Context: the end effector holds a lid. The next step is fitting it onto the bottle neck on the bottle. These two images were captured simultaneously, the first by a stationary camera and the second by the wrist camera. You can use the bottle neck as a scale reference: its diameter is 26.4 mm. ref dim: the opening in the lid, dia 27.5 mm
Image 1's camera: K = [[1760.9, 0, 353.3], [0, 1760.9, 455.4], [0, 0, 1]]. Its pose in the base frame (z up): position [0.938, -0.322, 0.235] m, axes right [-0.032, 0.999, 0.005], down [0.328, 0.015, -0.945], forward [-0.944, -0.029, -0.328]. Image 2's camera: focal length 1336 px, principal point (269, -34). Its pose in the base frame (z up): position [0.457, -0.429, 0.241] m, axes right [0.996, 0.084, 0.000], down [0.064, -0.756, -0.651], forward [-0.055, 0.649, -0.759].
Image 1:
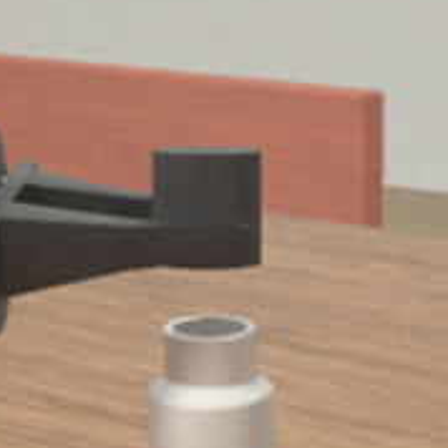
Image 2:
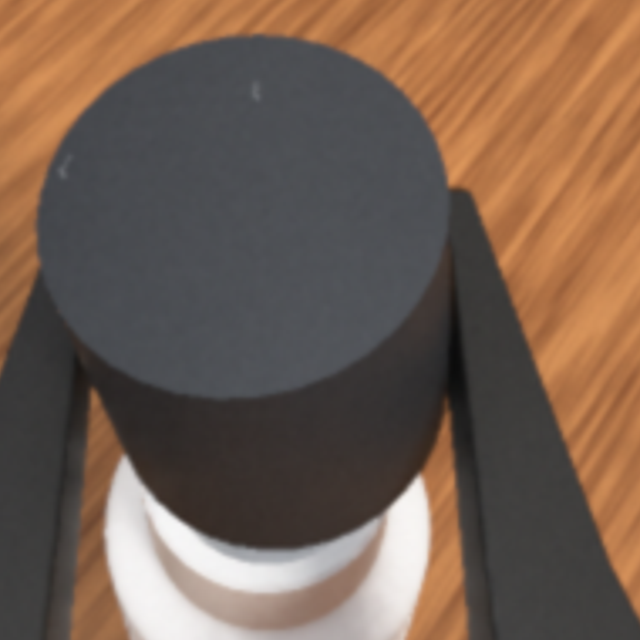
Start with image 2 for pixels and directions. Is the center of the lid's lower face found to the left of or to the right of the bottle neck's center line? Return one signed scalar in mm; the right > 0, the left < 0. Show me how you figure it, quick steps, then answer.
Leading end at (279, 378), bottle neck at (267, 454)
Gap along the axis ≈ 18.8 mm
Pushed straight on, it lands at (278, 454)
Its miss has a component of 11.1 px to the right
Scale that way ≈ 9.76 px/mm
Offset = 11.1 / 9.76 = 1.1 mm
=> 1.1
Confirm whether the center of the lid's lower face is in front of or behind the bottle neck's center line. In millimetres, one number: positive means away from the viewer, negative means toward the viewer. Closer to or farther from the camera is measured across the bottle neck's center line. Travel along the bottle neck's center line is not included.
-0.1
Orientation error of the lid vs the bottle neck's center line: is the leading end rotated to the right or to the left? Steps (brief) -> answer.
Leading end at (279, 378)
30 mm back along its center line: (243, 209)
If it were straight, that would be at (281, 210)
The difference has a component of 38.9 px to the left
At about 13.38 px/mm, that's 38.9 / 13.38 = 2.9 mm
Its top leans asin(2.9 / 30) = 6° that way, so its leading end points to the right
=> right
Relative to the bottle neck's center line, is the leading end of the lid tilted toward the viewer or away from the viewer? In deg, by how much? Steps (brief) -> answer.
Leading end at (279, 378)
30 mm back along its center line: (243, 209)
If it were straight, that would be at (281, 210)
The difference has a component of 2.0 px away from the viewer
At about 11.74 px/mm, that's 2.0 / 11.74 = 0.2 mm
Its top leans asin(0.2 / 30) = 0° that way
=> 0°
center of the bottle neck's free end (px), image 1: (209, 326)
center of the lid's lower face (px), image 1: (208, 263)
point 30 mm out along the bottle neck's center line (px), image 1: (207, 223)
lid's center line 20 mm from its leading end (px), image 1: (207, 191)
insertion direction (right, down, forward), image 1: [0.00, 0.94, 0.33]
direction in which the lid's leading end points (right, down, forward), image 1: [-0.01, 0.97, 0.24]
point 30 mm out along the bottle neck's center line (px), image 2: (267, 322)
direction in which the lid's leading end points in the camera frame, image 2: [0.10, 0.65, 0.75]
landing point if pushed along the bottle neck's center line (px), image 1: (209, 328)
